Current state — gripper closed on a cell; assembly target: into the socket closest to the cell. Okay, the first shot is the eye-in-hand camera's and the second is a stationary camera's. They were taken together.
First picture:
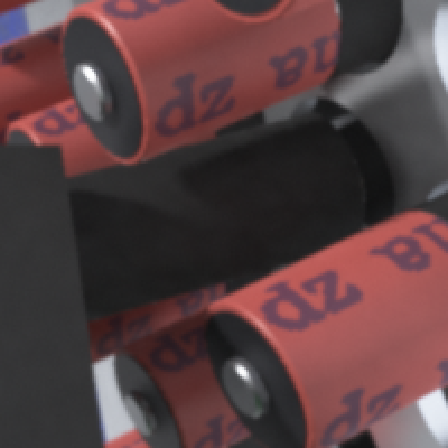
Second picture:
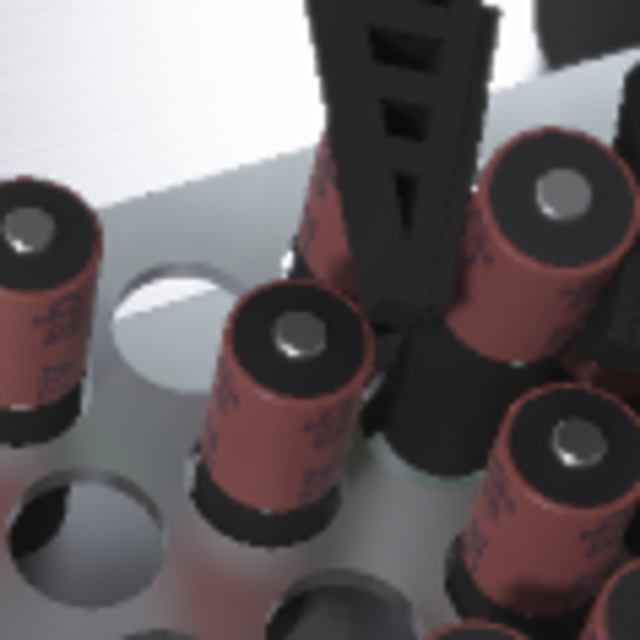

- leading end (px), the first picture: x=328, y=179
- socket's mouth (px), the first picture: x=337, y=170
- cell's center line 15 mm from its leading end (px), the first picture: x=191, y=217
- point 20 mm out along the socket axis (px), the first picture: x=172, y=246
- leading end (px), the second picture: x=443, y=413
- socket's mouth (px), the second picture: x=437, y=422
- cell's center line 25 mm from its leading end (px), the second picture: x=498, y=314
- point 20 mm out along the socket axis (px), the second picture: x=473, y=312
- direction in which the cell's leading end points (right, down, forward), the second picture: [-0.10, 0.35, 0.93]
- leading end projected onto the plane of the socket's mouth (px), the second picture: x=441, y=420
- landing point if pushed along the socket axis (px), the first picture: x=338, y=175
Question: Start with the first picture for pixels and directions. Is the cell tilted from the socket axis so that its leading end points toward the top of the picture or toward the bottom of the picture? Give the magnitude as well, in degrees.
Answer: 9 deg down
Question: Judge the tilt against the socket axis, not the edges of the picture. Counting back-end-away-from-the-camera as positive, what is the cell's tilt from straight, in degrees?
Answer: 6 degrees
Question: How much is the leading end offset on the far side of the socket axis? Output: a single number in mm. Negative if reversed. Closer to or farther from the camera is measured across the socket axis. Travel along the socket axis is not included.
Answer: +0.2
